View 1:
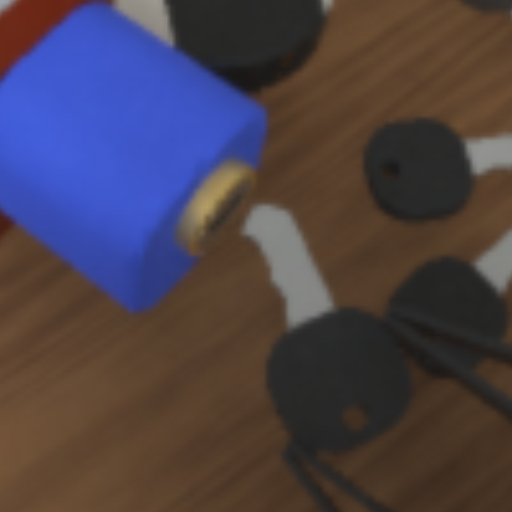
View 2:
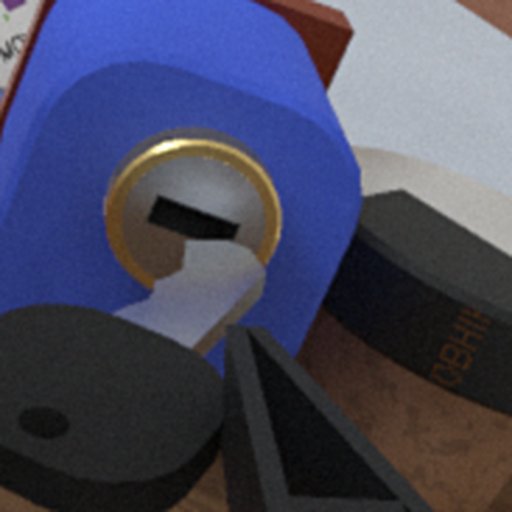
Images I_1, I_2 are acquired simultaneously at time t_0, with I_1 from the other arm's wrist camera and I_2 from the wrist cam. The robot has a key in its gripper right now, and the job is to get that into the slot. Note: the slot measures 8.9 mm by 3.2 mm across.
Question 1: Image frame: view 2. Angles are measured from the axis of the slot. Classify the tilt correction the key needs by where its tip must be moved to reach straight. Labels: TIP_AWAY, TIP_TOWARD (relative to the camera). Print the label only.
TIP_TOWARD
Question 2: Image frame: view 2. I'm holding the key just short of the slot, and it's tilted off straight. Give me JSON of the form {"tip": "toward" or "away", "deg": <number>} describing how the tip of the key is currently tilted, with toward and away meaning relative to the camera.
{"tip": "away", "deg": 6}
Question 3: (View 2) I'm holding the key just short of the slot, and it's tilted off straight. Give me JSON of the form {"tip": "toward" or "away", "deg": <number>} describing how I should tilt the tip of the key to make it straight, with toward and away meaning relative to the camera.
{"tip": "toward", "deg": 6}
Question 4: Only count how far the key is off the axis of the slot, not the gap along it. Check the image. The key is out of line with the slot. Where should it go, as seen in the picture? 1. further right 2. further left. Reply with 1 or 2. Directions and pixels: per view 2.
2
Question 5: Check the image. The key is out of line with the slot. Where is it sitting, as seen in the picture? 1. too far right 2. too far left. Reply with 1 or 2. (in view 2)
1
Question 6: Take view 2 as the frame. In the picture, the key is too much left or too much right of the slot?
Too much right
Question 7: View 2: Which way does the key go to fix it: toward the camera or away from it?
Toward the camera, 3 mm.
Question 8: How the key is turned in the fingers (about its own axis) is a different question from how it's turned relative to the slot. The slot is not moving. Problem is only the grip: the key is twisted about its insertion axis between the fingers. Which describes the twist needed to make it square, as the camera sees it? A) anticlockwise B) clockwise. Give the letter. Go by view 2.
A
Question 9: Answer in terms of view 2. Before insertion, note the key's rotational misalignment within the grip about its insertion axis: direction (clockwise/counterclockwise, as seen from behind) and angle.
Clockwise, 7°
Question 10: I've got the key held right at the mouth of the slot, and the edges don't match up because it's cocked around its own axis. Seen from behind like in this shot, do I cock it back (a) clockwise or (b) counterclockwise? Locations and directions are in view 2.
a
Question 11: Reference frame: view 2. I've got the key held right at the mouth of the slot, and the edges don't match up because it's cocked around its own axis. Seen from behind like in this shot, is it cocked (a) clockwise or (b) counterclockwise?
b
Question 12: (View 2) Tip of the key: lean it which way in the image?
Left
